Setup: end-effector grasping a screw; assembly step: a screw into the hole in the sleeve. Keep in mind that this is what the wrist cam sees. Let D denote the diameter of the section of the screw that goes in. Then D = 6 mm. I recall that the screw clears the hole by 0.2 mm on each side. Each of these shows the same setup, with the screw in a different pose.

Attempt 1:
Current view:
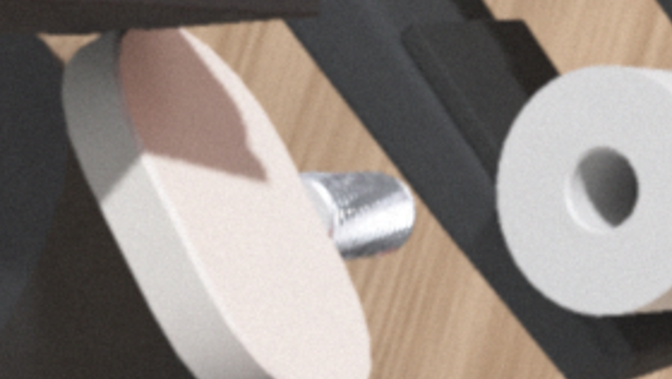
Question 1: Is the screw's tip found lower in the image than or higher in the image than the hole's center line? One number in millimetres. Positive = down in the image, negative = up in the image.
1.6
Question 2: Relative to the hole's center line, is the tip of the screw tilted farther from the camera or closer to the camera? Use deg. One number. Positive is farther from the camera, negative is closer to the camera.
15
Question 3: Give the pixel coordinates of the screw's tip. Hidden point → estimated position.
(376, 214)
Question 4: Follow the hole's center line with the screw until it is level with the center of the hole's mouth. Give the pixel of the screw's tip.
(602, 210)

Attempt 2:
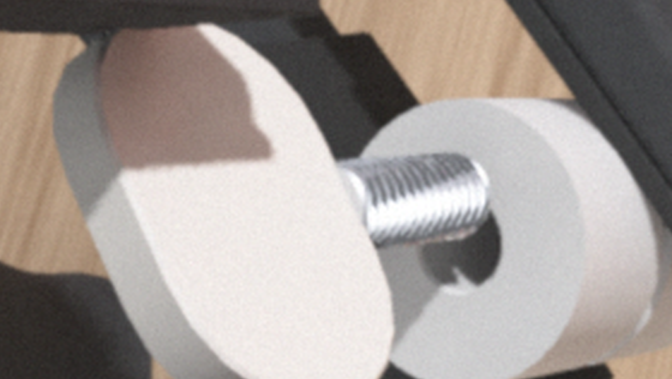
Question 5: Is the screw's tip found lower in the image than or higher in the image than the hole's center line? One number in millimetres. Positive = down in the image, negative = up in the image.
-3.3
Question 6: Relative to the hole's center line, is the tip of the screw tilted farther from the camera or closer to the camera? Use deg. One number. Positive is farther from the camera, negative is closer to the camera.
-2
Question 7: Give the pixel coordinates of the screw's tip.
(455, 195)
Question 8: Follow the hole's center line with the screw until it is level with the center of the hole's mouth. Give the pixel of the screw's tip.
(463, 194)

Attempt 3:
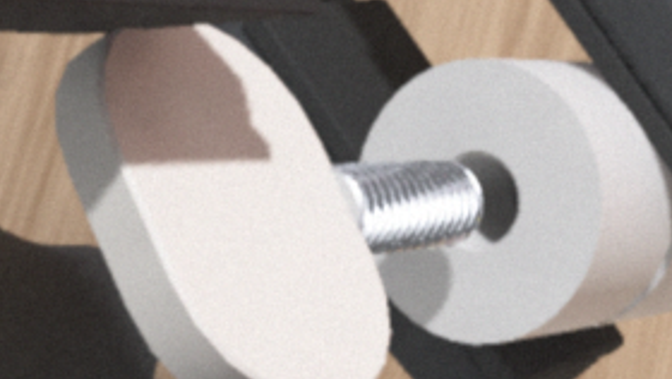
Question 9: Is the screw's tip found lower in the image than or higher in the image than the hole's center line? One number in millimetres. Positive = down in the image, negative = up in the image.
0.0
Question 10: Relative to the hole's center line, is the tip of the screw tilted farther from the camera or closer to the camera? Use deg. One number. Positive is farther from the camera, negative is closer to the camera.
0
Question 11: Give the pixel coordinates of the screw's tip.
(446, 203)
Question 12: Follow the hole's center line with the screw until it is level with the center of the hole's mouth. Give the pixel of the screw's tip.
(476, 201)

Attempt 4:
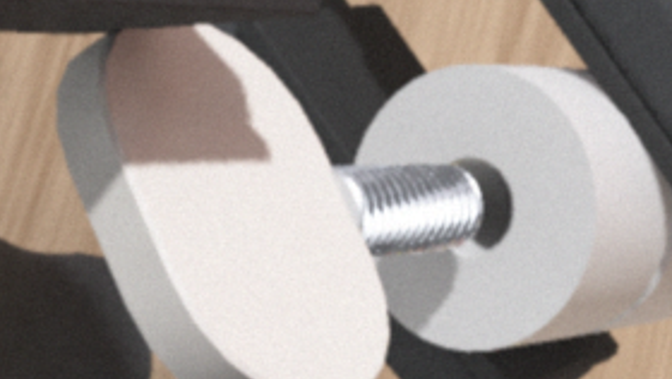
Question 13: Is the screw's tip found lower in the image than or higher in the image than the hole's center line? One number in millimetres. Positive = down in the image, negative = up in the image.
-0.1
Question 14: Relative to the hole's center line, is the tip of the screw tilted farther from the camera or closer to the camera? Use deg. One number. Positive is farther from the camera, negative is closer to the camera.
0
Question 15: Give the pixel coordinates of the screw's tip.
(446, 207)
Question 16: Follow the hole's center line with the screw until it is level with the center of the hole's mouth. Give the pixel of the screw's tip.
(470, 205)

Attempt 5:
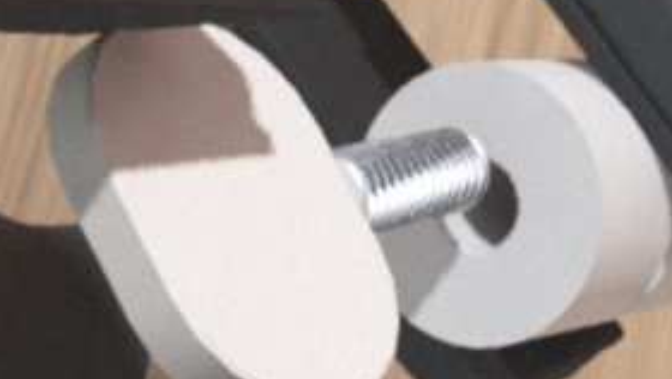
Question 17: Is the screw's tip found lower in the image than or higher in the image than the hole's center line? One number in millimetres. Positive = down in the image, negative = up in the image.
-2.6
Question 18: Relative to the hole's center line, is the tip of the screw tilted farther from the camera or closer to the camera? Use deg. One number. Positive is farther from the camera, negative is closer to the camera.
-2
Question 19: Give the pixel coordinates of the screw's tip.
(453, 169)
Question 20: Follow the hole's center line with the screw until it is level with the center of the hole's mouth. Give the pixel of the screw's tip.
(478, 166)
